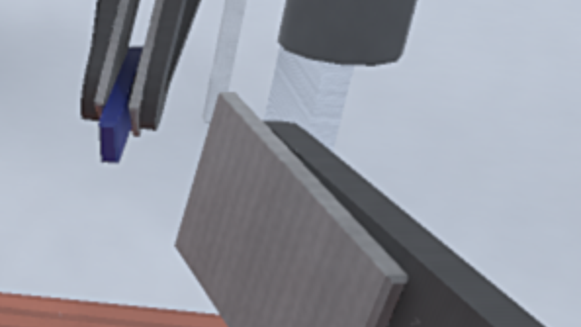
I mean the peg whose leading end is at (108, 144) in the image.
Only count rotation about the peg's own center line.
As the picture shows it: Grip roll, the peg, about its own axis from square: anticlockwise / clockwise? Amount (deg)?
9° anticlockwise

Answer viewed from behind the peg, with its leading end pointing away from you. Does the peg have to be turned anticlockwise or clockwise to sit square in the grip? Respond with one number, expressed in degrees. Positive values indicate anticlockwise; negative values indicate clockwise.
9

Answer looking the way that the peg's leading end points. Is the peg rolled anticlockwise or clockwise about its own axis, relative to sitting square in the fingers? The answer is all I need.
clockwise
